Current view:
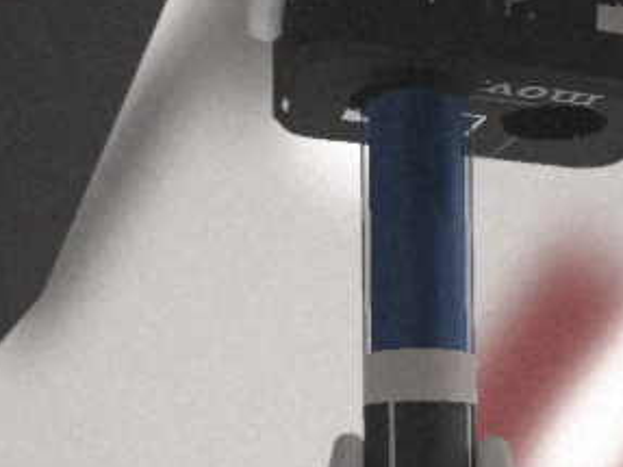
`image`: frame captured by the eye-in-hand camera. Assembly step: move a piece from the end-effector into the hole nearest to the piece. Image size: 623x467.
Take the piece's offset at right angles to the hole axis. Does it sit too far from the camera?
No.

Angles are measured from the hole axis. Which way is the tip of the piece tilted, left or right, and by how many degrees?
Left, 2 degrees

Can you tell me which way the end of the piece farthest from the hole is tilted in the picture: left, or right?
Right

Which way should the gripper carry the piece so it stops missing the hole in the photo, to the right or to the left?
It should carry it to the left.

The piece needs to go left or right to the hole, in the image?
Left

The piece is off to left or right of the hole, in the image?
Right

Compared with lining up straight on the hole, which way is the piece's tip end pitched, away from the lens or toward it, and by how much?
Away from the lens, 6°

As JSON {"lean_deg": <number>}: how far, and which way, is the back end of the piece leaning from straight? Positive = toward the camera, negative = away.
{"lean_deg": 6}

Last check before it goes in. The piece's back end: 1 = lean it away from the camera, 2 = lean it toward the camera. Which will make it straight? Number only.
1
